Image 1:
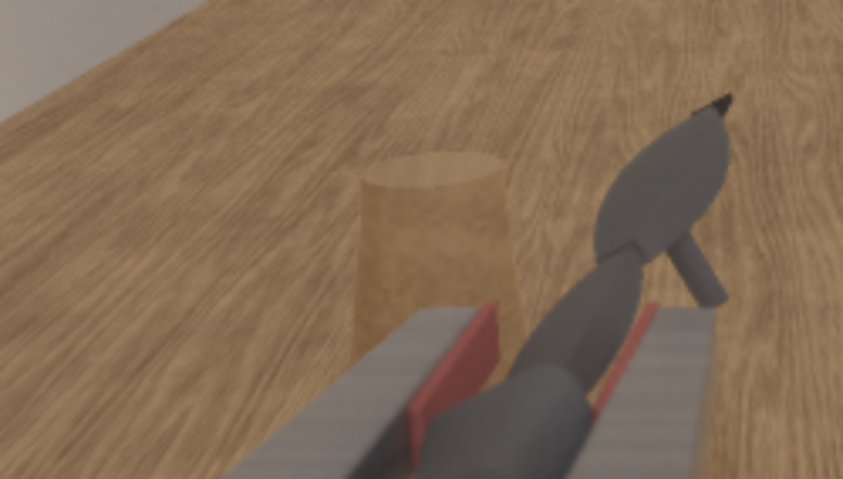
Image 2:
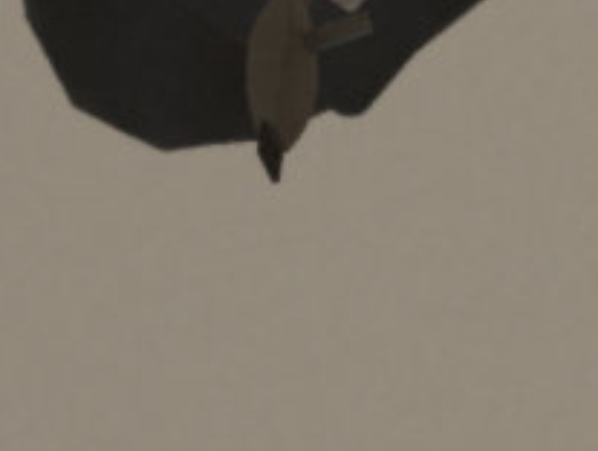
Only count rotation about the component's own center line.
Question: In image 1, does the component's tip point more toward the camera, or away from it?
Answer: away
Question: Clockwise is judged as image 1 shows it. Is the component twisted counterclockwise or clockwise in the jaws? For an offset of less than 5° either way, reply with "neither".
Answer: counterclockwise
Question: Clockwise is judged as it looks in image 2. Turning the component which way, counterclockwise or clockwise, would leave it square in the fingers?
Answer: counterclockwise
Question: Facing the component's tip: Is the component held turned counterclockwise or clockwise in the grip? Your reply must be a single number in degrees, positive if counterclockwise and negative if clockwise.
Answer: -28
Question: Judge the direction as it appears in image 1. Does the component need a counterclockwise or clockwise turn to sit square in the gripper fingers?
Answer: clockwise
